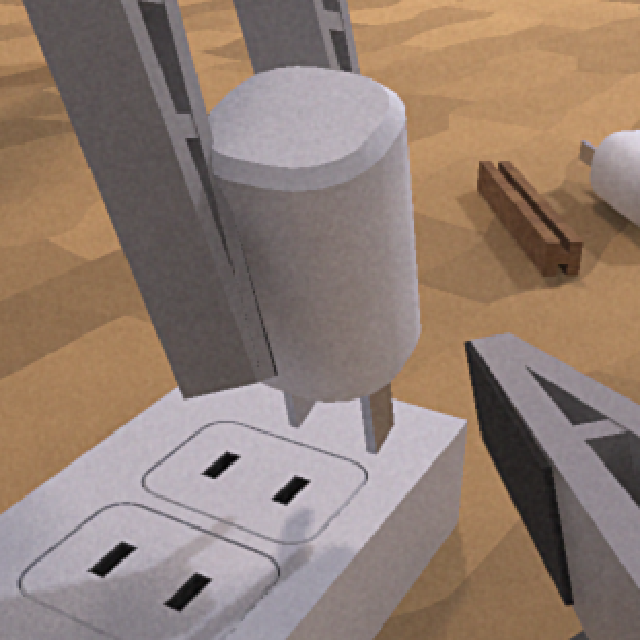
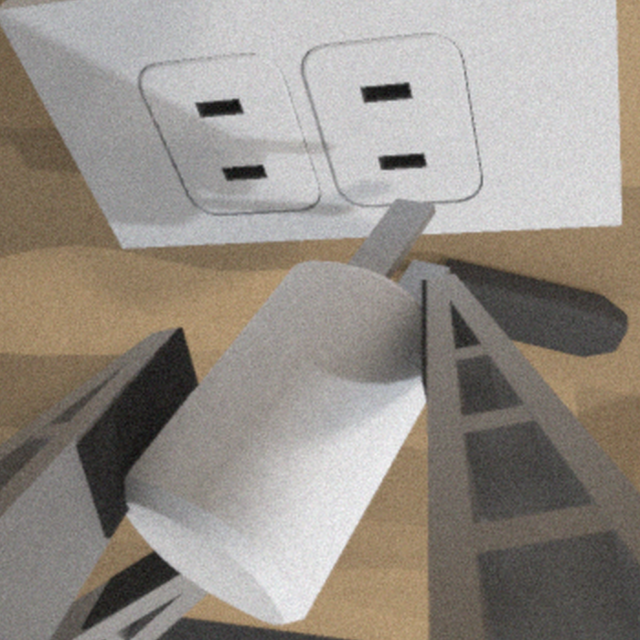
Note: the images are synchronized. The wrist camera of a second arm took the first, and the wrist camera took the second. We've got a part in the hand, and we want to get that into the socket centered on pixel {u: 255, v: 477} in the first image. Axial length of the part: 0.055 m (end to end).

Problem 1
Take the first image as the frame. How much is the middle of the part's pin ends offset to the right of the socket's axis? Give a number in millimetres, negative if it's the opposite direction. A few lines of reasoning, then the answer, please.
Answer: Leading end at [342, 426], socket at [255, 477]
Gap along the axis ≈ 11.0 mm
Pushed straight in, it lands at [339, 489]
Its miss has a component of 84.2 px to the right
Scale that way ≈ 6.52 px/mm
Offset = 84.2 / 6.52 = 12.9 mm
=> 12.9
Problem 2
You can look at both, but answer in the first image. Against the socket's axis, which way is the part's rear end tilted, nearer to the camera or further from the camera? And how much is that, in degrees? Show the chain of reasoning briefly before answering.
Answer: If it were straight, the part would be seen about 59° from end-on
It's seen about 41° from end-on
Its rear end leans 59 - 41 = 18° nearer to the camera, so its leading end points further from the camera
=> Nearer, 18°
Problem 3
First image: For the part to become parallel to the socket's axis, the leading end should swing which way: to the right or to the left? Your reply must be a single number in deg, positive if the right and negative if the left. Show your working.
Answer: Leading end at [342, 426]
50 mm back along its center line: [300, 147]
If it were straight, that would be at [355, 92]
The difference has a component of 56.3 px to the left
At about 8.12 px/mm, that's 56.3 / 8.12 = 6.9 mm
Its rear end leans asin(6.9 / 50) = 8° that way, so its leading end points to the right
=> -8
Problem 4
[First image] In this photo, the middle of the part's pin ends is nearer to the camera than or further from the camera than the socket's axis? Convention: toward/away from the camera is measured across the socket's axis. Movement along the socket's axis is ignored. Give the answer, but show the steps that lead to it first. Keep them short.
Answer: The first image: leading end at [342, 426], socket at [255, 477]
The second image: leading end at [425, 235], socket at [394, 128]
Let g be the gap along the axis, d the offset away from the first image's camera, and s the offset to the right in the first image
s ≈ 12.9 mm
In the first image it looks 7.4 mm out along the axis: 0.83 g + 0.56 d - 0.03 s = 7.4
In the second image it looks 14.2 mm out along the axis: 0.57 g - 0.66 d + 0.49 s = 14.2
Solving: g = 11.0 mm, d = -2.4 mm
=> Nearer
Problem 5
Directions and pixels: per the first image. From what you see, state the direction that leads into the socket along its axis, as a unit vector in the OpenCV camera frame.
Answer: [0.00, 0.91, 0.40]
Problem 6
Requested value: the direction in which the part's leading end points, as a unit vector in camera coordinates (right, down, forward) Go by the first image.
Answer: [0.15, 0.74, 0.65]
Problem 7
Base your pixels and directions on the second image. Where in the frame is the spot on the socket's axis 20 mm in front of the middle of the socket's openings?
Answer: [371, 210]
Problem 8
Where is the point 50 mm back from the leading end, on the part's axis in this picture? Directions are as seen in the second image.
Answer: [228, 526]
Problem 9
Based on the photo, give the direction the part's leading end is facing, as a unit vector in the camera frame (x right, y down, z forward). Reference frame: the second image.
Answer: [0.47, -0.63, 0.62]
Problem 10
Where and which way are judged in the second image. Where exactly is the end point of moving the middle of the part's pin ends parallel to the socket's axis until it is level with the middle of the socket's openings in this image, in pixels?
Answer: [434, 190]
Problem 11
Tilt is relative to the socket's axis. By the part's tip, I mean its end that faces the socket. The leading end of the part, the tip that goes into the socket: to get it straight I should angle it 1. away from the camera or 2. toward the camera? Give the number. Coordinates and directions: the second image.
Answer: 1
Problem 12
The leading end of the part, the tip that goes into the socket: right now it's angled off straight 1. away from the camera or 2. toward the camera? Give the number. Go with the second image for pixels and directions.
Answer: 2
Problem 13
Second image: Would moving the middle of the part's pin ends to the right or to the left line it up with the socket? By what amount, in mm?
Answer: Left, 8.3 mm
